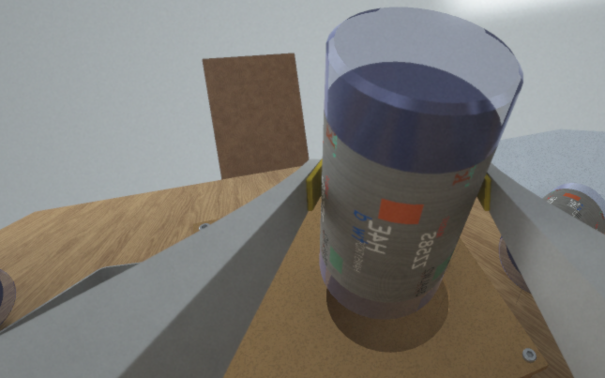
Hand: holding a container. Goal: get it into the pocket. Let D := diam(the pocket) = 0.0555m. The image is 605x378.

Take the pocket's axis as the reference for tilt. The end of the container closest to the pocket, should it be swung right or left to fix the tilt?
It should be swung right.
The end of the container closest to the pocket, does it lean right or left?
It leans left.
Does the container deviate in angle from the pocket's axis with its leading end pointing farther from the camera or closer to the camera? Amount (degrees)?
farther, 8 deg
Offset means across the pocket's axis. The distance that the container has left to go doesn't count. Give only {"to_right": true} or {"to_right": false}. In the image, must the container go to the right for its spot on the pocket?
{"to_right": true}
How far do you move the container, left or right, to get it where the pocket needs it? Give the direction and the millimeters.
4.5 mm right
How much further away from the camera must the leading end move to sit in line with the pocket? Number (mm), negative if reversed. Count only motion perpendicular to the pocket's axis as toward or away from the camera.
-3.3
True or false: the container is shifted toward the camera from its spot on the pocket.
False
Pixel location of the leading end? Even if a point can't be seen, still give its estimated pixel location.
[381, 260]
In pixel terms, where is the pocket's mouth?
[388, 291]
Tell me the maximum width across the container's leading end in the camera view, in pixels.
114 px
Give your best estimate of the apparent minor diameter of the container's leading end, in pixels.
101 px
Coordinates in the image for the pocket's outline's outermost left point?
[327, 284]
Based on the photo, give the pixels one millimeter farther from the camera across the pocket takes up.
1.9
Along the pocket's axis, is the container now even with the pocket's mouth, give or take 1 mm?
no
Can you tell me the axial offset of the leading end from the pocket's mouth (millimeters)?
16.2 mm
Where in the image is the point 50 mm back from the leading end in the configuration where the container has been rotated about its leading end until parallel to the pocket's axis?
[390, 168]
